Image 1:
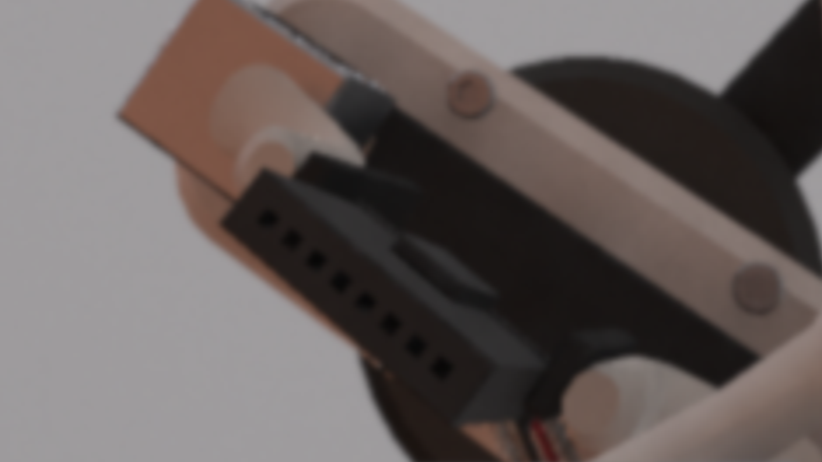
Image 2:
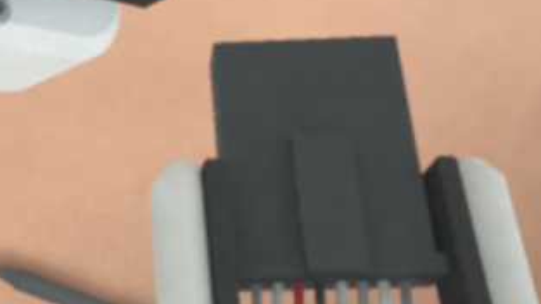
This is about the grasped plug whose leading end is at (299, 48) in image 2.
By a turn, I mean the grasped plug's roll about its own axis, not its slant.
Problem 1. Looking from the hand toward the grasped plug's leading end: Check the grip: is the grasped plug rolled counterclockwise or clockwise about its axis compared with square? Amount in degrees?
4.0 deg counterclockwise
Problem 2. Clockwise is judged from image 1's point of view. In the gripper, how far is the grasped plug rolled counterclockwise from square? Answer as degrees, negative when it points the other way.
-4.0
